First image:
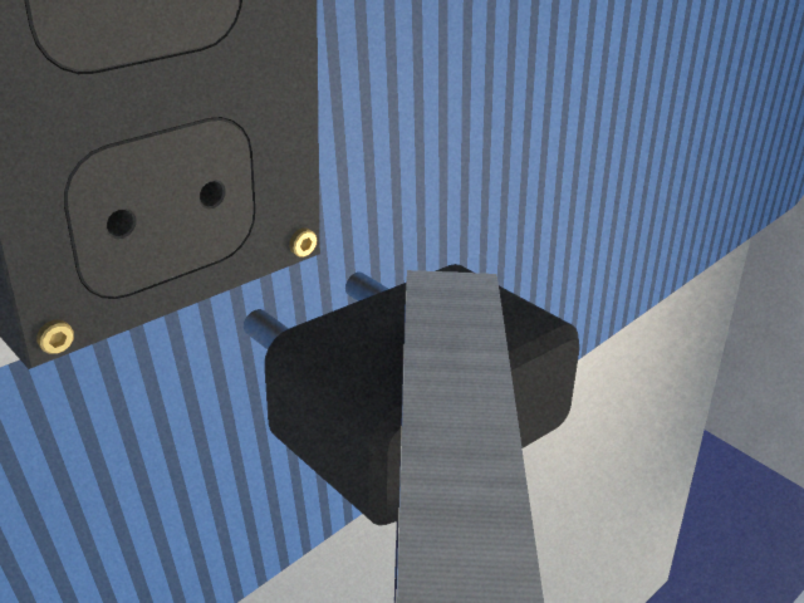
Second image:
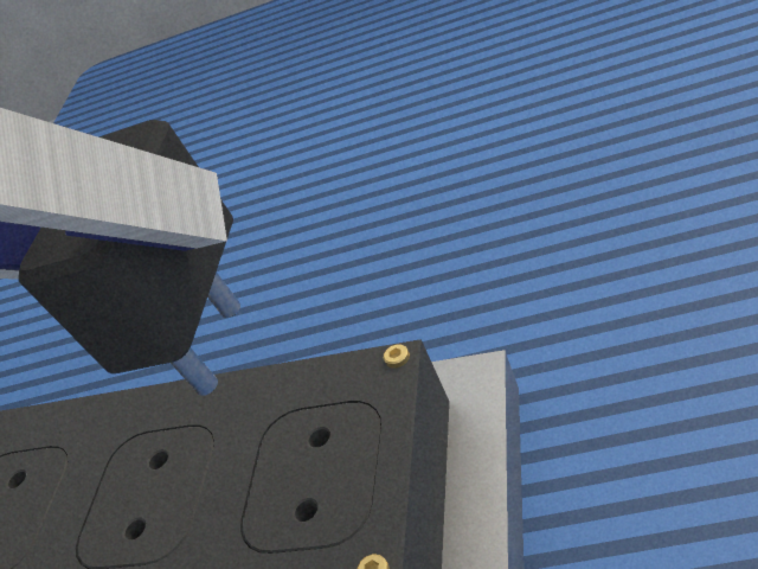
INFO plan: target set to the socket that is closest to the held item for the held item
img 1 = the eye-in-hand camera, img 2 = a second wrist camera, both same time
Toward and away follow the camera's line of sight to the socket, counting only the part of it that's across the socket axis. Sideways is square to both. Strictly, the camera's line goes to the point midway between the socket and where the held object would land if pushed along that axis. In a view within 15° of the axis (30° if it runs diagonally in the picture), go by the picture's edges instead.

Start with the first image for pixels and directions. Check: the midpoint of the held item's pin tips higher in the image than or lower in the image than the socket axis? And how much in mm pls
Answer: Higher, 0.8 mm
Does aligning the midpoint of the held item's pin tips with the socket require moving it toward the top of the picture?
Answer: No
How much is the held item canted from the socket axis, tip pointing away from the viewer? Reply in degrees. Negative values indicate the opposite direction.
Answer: 4
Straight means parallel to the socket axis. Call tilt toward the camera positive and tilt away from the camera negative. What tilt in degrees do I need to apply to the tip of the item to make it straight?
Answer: +4°
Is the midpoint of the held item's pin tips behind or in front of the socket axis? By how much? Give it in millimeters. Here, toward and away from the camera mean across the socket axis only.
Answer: In front, 0.9 mm
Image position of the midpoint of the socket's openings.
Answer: [168, 208]
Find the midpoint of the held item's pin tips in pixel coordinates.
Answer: [305, 301]
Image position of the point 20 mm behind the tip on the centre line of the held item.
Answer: [387, 357]
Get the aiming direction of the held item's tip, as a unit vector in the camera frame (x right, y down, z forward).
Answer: [-0.64, -0.41, 0.65]
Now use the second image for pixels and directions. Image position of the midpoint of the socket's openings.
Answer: [312, 472]
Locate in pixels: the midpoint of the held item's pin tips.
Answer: [220, 347]
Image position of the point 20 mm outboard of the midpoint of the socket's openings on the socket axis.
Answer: [274, 417]
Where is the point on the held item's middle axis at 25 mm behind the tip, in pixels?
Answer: [146, 256]
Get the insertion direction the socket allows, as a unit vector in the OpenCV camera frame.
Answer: [0.34, 0.70, 0.63]
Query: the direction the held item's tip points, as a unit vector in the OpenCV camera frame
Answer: [0.39, 0.66, 0.64]
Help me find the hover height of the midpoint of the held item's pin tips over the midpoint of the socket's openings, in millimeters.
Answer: 42.1 mm
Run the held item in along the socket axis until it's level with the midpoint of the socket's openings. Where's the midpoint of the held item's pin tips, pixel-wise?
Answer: [307, 472]
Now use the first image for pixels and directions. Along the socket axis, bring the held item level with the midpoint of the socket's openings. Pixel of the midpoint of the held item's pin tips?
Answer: [167, 202]
